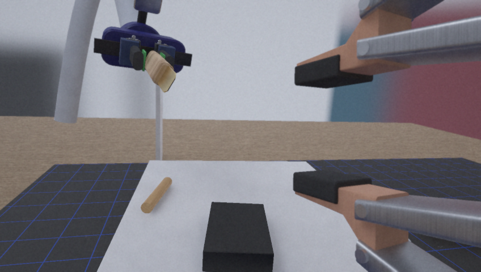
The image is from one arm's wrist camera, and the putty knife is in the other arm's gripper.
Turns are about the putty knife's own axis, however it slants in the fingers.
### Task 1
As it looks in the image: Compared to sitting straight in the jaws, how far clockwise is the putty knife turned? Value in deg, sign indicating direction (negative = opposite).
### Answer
+24
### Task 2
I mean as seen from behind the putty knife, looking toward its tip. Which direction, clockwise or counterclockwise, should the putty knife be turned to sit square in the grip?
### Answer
Clockwise
